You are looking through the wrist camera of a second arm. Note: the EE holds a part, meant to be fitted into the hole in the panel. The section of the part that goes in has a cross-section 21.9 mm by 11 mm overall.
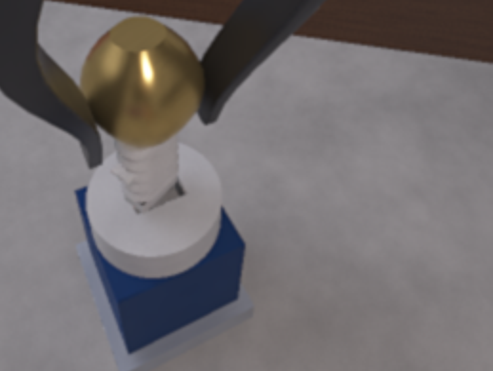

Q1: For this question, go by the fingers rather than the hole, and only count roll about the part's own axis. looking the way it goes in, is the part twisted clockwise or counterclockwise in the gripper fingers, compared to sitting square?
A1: counterclockwise
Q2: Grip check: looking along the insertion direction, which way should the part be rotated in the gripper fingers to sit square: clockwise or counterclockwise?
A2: Clockwise
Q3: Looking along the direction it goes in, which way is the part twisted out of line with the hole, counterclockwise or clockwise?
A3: It's twisted 24.2° counterclockwise out of line.
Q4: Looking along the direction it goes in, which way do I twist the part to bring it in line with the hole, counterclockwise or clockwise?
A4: Twist it 24.2° clockwise.
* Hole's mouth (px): [156, 192]
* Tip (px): [151, 191]
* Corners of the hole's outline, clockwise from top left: [128, 192], [174, 173], [185, 193], [138, 212]
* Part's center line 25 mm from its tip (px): [148, 155]
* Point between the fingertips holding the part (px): [147, 127]
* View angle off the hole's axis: 34.0 degrees
